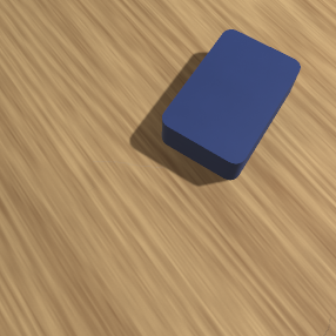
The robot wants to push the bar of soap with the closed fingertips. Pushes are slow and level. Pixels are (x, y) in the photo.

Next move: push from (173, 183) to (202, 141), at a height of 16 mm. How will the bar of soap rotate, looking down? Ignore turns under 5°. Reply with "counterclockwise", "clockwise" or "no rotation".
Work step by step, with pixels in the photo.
In the photo, it goes mostly up.
The center of mass is at (230, 101).
The push's line passes through the center of mass.
Pushing up, through the center of mass, slides it with almost no turn.
Answer: no rotation
